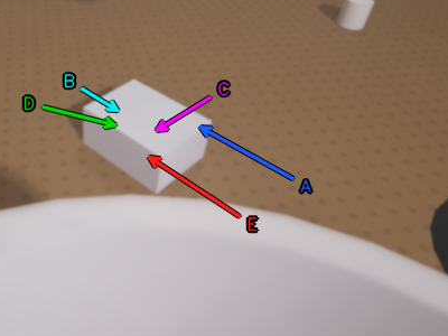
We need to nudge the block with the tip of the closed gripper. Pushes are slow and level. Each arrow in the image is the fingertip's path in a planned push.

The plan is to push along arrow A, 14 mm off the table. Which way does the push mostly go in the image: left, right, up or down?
left

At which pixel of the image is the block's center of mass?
(144, 132)

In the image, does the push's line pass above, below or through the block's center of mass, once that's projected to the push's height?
Above it

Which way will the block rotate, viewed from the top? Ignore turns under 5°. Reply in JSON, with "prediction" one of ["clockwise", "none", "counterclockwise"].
{"prediction": "counterclockwise"}
